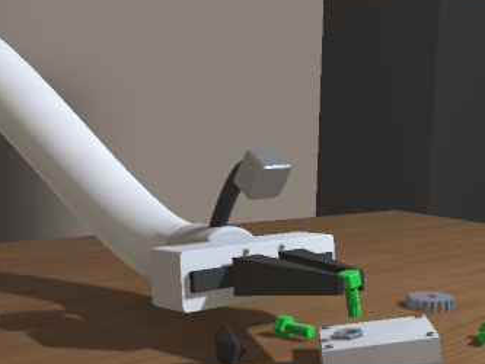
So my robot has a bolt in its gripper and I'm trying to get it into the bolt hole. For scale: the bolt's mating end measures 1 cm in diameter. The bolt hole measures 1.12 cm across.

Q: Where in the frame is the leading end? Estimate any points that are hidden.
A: (354, 315)
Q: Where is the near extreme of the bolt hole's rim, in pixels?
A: (348, 334)
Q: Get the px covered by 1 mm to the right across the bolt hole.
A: 1.4
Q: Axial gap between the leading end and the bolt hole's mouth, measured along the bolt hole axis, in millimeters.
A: 13.7 mm
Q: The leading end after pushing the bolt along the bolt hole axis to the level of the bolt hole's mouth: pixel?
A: (356, 333)
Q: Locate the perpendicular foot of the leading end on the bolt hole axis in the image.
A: (346, 313)
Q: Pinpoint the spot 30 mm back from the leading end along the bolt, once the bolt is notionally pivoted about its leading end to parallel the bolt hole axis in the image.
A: (351, 274)
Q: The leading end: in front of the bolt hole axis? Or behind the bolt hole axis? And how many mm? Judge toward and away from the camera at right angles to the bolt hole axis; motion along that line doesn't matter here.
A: Unclear from this view: probably between 13.0 mm in front and 3.0 mm behind. A closer look or another angle would help.
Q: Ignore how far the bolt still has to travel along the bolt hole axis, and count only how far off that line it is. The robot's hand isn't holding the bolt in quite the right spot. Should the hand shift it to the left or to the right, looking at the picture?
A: It should shift it to the left.
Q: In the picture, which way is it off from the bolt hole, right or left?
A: right
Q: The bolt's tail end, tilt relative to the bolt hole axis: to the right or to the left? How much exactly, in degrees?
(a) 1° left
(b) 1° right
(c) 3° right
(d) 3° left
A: d
